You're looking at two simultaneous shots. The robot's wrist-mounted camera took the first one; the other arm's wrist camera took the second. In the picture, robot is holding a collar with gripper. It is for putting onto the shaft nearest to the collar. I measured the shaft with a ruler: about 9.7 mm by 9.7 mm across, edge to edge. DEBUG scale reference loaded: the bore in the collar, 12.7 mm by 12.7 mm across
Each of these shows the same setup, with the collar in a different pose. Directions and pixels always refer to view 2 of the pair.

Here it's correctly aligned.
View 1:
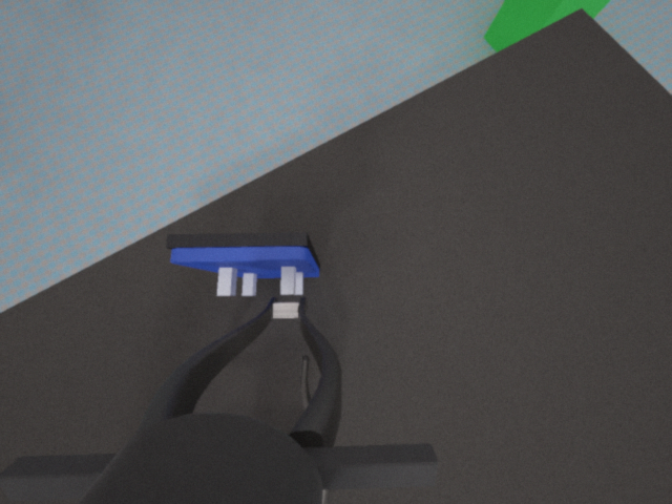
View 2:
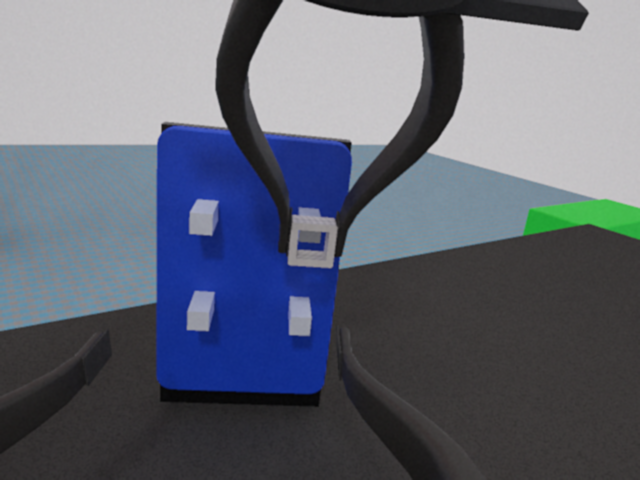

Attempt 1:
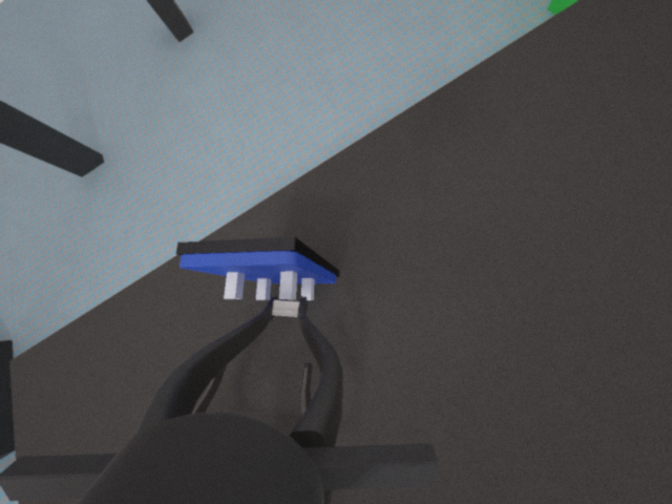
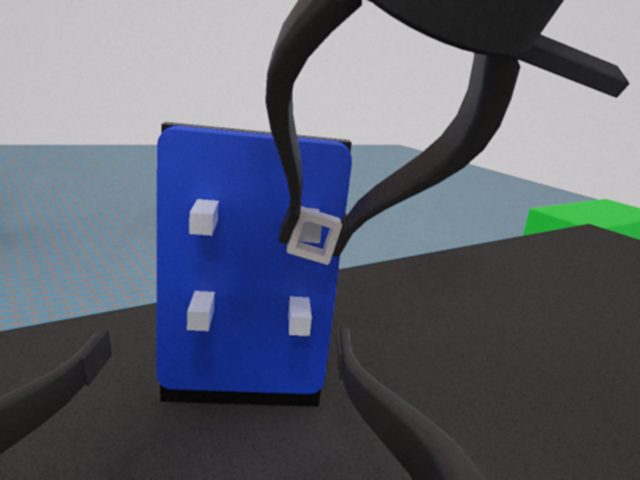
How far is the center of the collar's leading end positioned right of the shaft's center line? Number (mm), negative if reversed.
1.6
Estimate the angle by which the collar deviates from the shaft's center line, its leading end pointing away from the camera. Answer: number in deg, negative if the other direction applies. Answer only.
5
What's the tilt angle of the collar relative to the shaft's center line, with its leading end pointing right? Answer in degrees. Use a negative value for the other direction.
2
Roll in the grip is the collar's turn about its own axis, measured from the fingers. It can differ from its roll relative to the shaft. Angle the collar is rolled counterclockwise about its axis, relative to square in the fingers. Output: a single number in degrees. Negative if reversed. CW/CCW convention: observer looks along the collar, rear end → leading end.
0
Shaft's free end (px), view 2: [310, 232]
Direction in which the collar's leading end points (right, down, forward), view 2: [-0.05, -0.25, 0.97]

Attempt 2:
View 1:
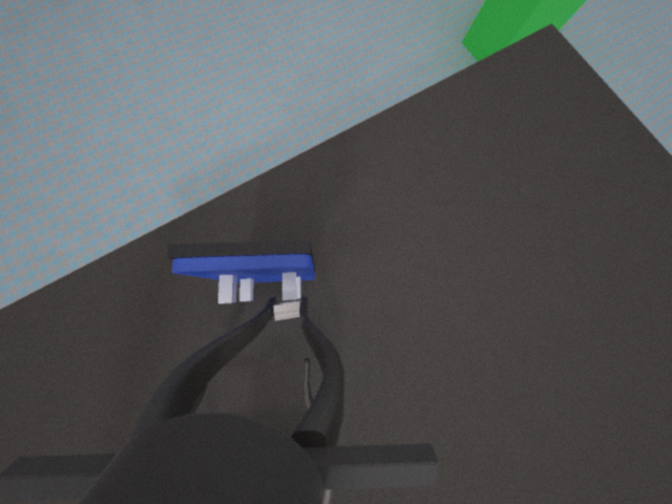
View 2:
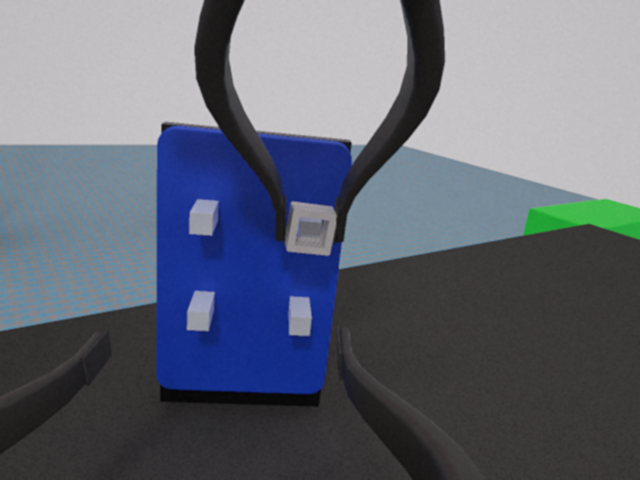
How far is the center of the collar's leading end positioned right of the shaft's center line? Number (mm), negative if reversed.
-0.1
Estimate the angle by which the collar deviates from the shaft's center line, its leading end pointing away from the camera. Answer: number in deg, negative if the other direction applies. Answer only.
-3
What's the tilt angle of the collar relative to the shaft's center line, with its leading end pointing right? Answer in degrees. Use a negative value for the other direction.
-5
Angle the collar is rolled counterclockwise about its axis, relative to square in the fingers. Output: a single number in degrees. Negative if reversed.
-8
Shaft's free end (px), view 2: [310, 232]
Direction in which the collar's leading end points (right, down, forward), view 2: [-0.18, -0.36, 0.92]

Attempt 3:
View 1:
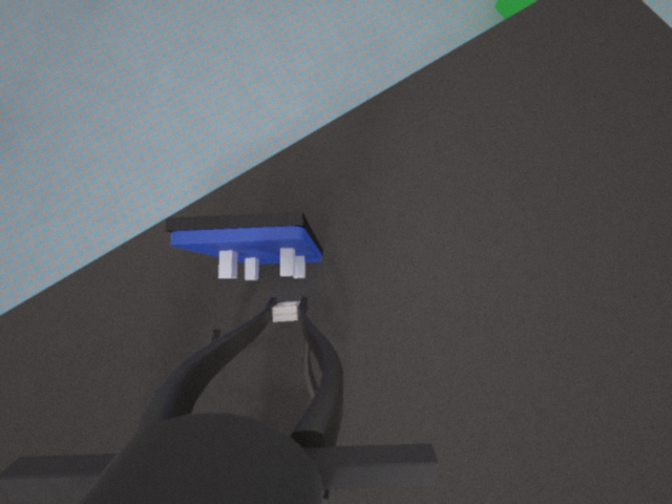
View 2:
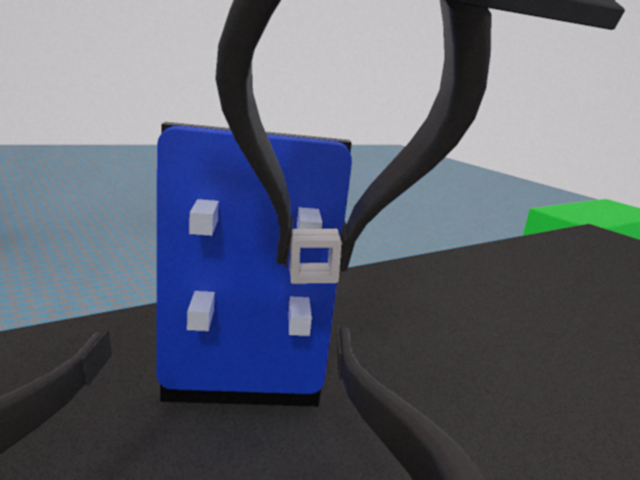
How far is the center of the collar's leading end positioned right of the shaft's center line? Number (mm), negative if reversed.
0.0
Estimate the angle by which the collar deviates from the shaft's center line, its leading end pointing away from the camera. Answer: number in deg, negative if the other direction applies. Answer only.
-7
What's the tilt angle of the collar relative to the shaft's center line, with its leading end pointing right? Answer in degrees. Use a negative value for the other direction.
-1
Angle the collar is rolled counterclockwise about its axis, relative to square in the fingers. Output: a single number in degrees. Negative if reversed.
6
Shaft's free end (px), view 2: [310, 232]
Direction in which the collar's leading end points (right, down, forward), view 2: [-0.12, -0.43, 0.89]
